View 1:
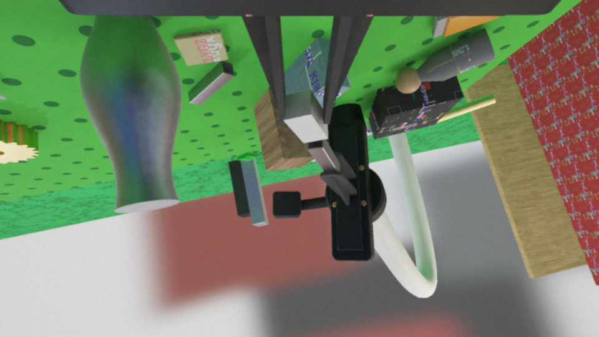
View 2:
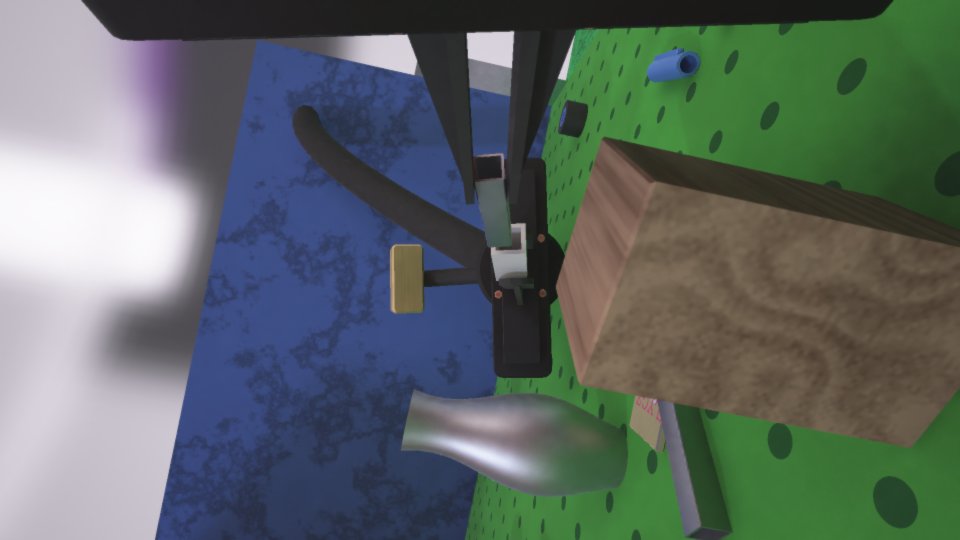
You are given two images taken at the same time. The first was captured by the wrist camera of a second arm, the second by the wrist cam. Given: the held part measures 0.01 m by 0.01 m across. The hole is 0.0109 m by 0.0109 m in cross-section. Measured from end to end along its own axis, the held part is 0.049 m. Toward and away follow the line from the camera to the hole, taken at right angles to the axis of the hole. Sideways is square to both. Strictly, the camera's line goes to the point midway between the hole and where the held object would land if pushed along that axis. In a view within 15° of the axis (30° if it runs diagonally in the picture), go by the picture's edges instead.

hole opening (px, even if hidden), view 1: (315, 129)
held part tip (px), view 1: (315, 141)
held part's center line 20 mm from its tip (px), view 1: (323, 154)
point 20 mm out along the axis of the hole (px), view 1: (325, 143)
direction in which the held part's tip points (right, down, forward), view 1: [-0.32, -0.34, -0.88]
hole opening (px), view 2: (508, 238)
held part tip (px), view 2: (499, 235)
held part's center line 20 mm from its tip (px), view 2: (495, 212)
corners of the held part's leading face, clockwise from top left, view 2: (487, 225), (511, 224), (512, 246), (487, 247)
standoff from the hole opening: 8.8 mm
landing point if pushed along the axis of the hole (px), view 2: (501, 245)
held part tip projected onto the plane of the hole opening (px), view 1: (310, 135)
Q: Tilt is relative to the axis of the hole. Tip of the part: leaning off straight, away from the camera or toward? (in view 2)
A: Away
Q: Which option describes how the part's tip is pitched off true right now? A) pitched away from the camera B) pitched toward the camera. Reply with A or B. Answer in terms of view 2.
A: A
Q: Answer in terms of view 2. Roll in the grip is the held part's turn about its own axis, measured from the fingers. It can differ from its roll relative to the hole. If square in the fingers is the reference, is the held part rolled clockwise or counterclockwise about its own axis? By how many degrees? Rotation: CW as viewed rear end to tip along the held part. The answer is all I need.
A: 0°
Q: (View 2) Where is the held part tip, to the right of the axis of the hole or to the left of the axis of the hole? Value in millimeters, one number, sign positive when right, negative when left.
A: -3.5
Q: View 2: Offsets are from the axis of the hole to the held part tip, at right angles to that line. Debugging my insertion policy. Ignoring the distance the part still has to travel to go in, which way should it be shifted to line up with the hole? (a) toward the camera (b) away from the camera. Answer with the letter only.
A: b
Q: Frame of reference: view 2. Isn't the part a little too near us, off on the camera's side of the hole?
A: Yes
